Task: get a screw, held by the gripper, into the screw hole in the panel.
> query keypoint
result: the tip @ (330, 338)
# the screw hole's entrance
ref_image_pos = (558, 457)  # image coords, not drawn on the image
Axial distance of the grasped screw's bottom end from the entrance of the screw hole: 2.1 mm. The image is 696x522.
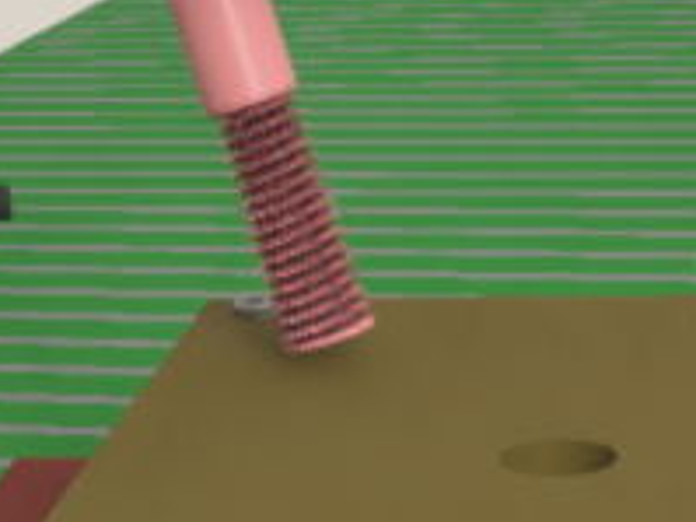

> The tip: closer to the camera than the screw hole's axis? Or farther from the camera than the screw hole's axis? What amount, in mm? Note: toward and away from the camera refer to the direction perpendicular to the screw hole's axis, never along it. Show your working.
Tip at (330, 338), screw hole at (558, 457)
Gap along the axis ≈ 2.1 mm
Pushed straight in, it lands at (331, 363)
Its miss has a component of 102.3 px farther from the camera
Scale that way ≈ 3.81 px/mm
Offset = 102.3 / 3.81 = 26.9 mm
=> Farther, 26.9 mm

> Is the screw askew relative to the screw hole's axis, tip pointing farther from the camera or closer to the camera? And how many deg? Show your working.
If it were straight, the screw would be seen about 74° from end-on
It's seen about 83° from end-on
Its rear end leans 83 - 74 = 9° farther from the camera, so its tip points closer to the camera
=> Closer, 9°

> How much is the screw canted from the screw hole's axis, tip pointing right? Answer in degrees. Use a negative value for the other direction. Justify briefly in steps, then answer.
Tip at (330, 338)
20 mm back along its center line: (253, 105)
If it were straight, that would be at (319, 96)
The difference has a component of 68.5 px left
At about 12.45 px/mm, that's 68.5 / 12.45 = 5.5 mm
Its rear end leans asin(5.5 / 20) = 16° that way, so its tip points right
=> +16

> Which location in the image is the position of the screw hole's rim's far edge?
(555, 439)

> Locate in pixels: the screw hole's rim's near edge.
(561, 476)

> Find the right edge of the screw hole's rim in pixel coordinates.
(617, 455)

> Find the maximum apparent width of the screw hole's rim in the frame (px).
119 px

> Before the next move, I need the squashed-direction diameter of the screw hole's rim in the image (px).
37 px

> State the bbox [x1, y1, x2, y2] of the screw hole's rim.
[499, 439, 617, 476]

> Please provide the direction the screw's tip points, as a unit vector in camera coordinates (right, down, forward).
[0.33, 0.93, 0.17]

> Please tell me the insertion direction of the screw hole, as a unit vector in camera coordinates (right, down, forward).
[0.07, 0.94, 0.35]

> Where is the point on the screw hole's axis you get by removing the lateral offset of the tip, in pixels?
(557, 429)
